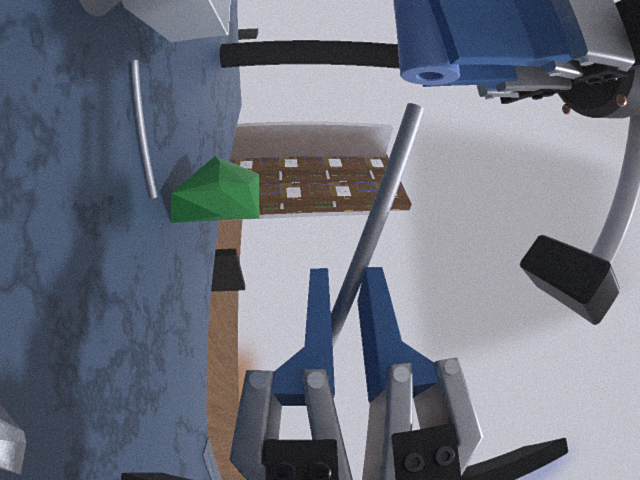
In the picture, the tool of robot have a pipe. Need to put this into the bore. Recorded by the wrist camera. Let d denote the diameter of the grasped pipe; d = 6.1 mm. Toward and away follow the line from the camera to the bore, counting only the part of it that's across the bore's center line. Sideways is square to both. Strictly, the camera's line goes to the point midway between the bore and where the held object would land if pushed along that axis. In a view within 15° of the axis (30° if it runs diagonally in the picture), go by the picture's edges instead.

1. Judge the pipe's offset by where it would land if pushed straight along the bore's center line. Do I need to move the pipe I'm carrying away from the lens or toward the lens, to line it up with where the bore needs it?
I need to move it toward the lens.

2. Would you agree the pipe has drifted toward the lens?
No

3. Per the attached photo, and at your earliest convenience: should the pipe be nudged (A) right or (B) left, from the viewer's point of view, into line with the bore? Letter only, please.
A

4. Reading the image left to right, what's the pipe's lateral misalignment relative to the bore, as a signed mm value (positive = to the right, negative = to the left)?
-5 mm

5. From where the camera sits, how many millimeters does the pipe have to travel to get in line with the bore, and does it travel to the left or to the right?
5 mm, to the right

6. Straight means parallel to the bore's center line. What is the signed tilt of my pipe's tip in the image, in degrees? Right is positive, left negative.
19°

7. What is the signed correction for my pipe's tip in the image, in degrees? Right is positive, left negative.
-19°
